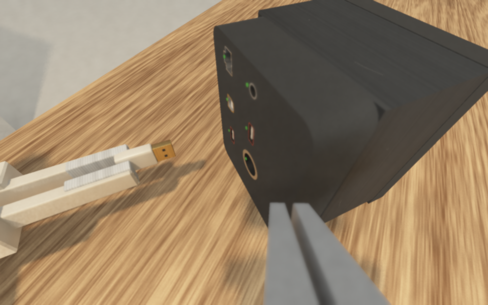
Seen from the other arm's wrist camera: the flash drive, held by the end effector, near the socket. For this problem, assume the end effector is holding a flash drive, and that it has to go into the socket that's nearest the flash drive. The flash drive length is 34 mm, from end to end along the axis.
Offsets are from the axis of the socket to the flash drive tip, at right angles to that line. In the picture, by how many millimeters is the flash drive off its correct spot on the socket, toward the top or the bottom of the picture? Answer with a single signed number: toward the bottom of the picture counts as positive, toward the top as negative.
-4.7 mm
